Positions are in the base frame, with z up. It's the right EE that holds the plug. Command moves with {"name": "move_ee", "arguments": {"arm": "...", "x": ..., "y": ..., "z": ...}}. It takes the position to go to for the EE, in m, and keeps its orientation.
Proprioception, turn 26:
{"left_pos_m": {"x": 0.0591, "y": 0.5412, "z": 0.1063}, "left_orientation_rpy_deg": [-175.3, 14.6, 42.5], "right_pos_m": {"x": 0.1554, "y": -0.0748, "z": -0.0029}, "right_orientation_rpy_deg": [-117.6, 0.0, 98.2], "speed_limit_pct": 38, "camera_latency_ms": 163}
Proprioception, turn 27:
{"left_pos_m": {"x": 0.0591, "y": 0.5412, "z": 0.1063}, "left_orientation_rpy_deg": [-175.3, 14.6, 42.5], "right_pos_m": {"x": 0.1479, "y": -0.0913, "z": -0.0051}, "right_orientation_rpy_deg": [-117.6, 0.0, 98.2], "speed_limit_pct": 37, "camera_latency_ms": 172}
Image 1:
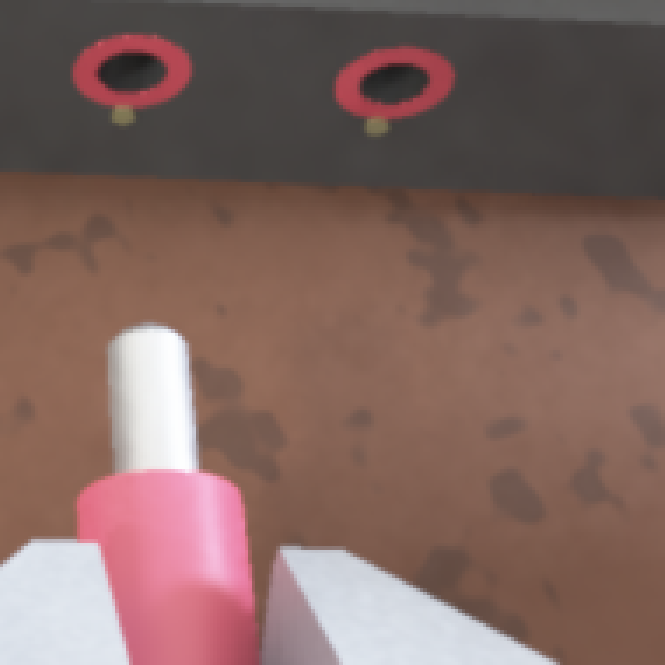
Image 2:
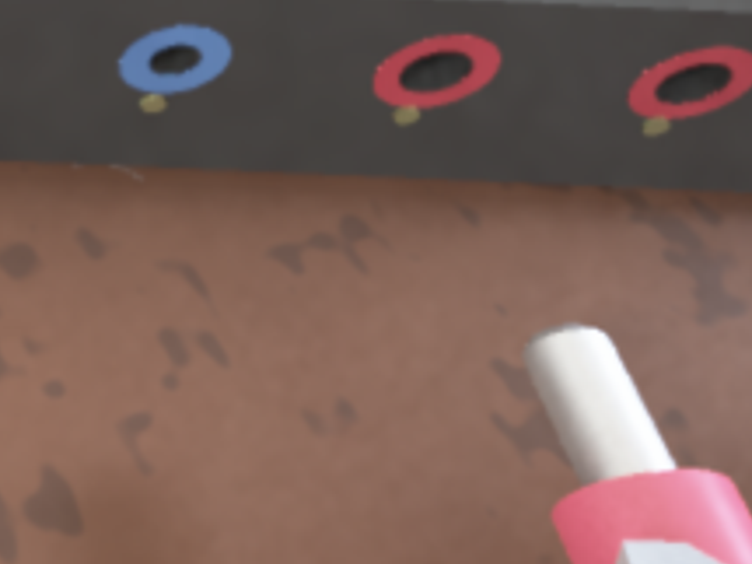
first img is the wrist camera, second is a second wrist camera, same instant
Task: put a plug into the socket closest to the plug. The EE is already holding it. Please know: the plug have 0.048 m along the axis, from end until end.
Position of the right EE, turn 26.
{"x": 0.1554, "y": -0.0748, "z": -0.0029}
